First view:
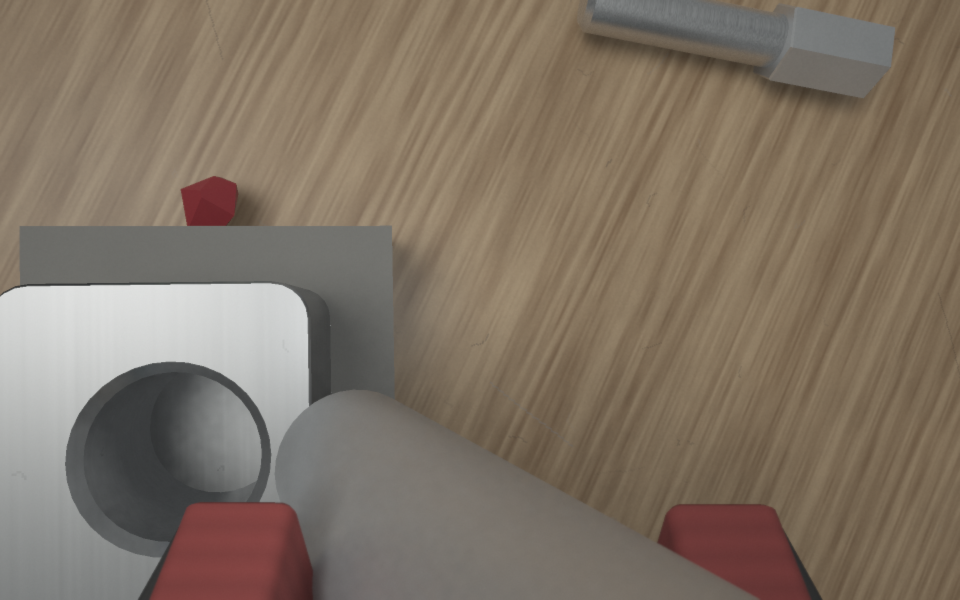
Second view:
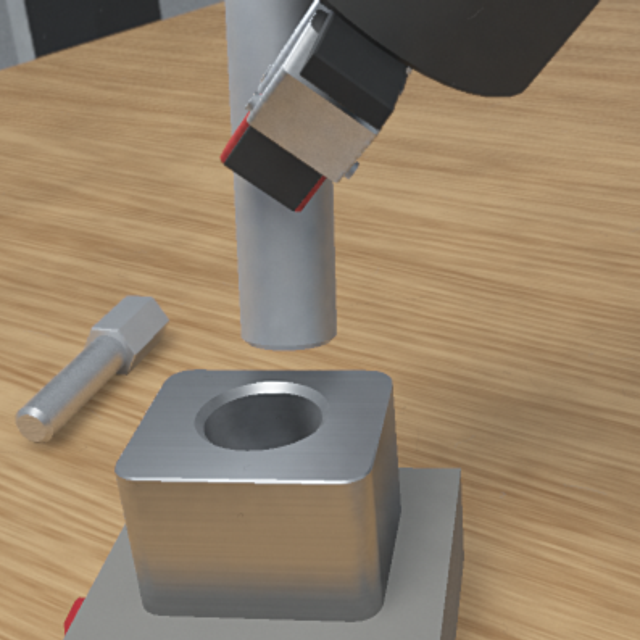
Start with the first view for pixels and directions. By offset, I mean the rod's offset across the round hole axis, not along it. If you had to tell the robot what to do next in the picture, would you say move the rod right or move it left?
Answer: I'd say move it left.
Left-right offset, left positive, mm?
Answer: -30.9 mm
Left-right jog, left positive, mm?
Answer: 30.9 mm
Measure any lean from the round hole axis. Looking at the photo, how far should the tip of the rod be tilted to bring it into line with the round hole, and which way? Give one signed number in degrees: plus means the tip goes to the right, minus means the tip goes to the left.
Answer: 14°
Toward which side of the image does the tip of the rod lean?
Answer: Left
